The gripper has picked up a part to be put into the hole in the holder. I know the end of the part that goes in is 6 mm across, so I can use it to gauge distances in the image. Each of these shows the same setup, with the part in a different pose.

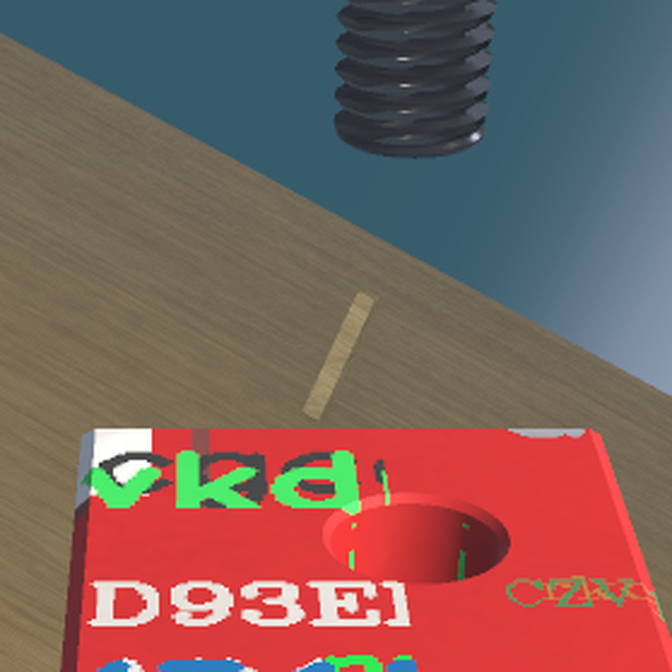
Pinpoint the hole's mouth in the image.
(416, 536)
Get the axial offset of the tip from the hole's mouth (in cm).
1.26 cm

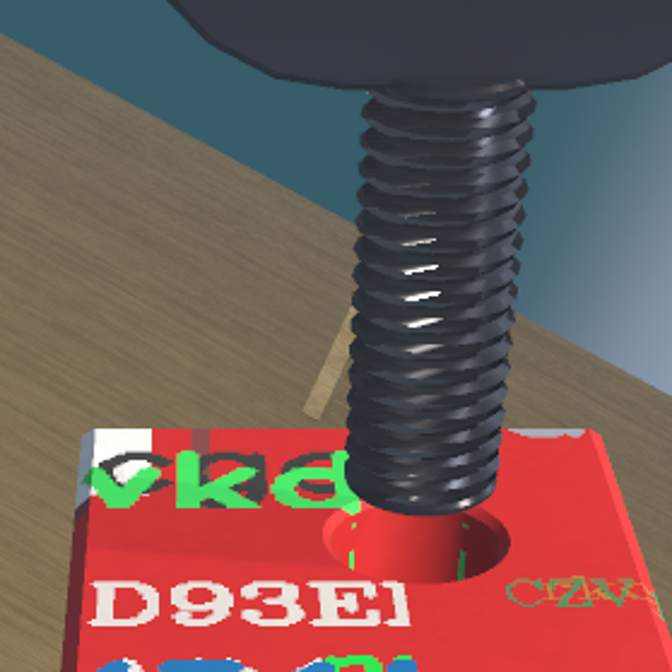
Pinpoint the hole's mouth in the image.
(416, 536)
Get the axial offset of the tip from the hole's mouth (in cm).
0.23 cm

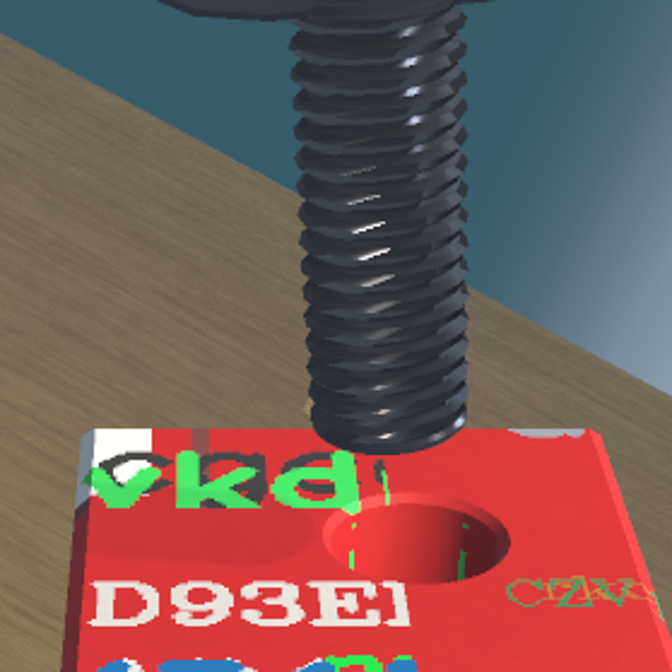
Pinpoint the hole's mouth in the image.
(416, 536)
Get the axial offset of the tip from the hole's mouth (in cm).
0.49 cm

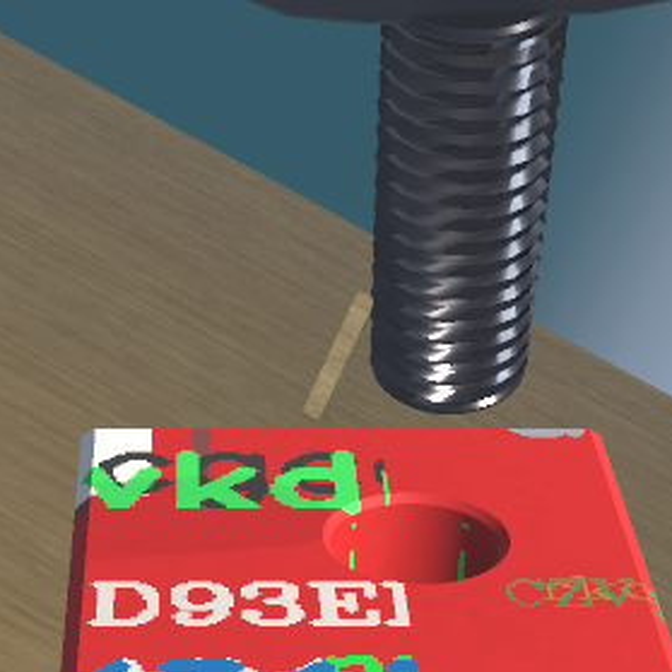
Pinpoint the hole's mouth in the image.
(416, 536)
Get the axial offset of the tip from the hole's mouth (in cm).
0.67 cm

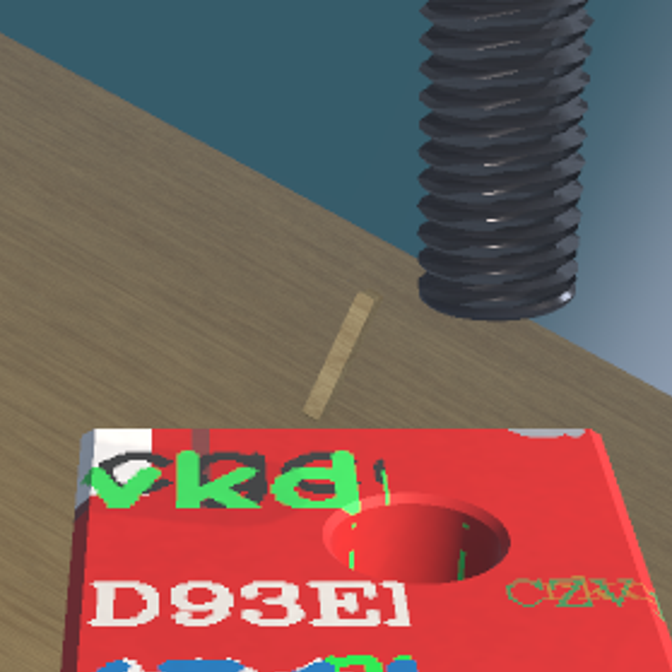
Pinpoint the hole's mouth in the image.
(416, 536)
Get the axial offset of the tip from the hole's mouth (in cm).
0.89 cm

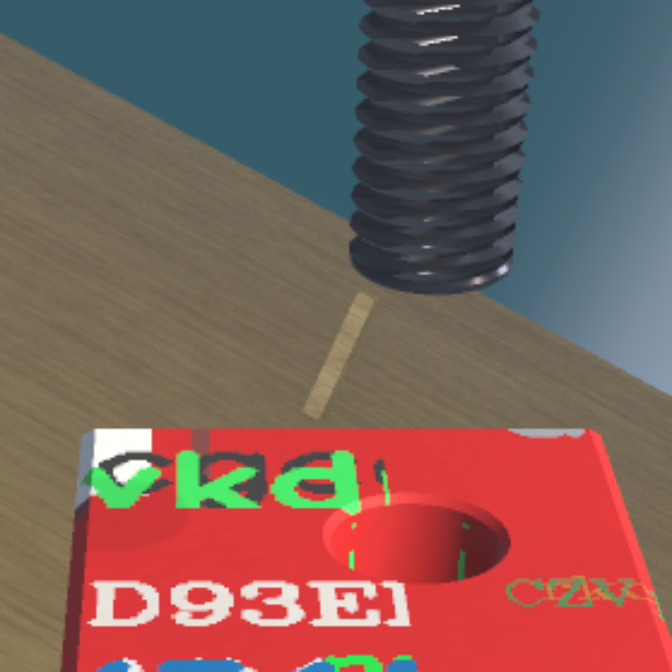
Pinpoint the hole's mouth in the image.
(416, 536)
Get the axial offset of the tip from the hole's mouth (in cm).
1.10 cm

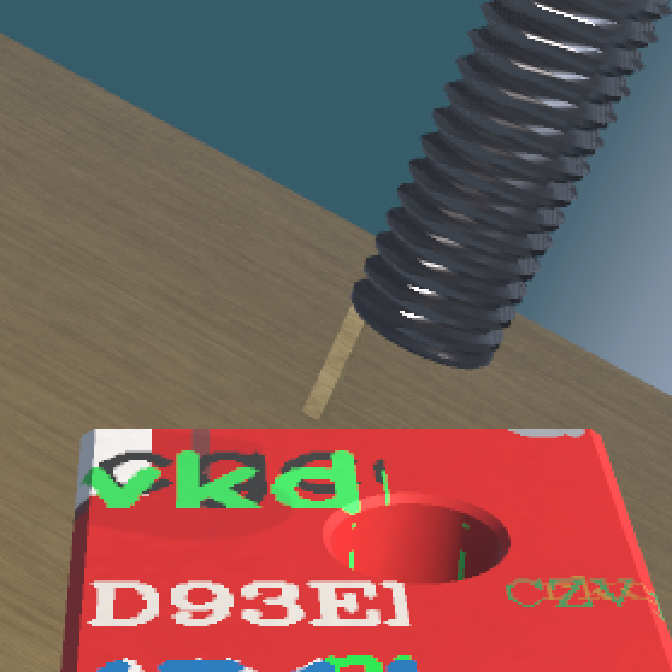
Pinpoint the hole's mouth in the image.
(416, 536)
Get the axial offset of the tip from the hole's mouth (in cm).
0.79 cm
